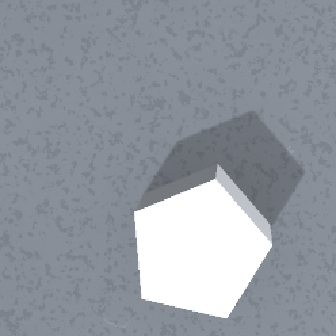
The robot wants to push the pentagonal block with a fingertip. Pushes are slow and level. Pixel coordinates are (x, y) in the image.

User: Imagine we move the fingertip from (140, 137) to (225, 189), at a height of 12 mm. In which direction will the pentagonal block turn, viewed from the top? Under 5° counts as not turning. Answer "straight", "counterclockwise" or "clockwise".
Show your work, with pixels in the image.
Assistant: In the image, it goes mostly right.
The center of mass is at (200, 239).
The push's line passes above the center of mass.
Pushing right, above the center of mass, turns it clockwise.
Answer: clockwise
